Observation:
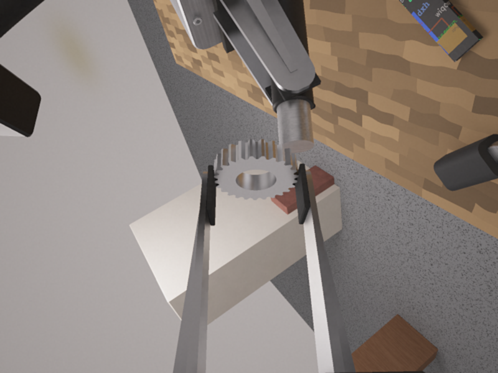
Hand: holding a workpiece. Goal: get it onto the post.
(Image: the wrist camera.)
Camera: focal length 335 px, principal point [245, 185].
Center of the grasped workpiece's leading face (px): [255, 164]
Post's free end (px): [296, 146]
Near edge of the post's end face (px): [297, 140]
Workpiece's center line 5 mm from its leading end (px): [255, 174]
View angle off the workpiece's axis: 56°
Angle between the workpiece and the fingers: 1°
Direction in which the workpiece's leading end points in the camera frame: [-0.01, -0.87, 0.50]
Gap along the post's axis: 4.6 mm
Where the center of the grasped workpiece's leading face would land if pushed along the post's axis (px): [255, 154]
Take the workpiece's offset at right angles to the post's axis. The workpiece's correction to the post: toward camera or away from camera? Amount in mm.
Toward camera, 4.5 mm.
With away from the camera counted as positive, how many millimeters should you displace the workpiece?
-4.5 mm
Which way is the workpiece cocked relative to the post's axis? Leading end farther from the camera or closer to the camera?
Farther
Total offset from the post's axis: 18.0 mm
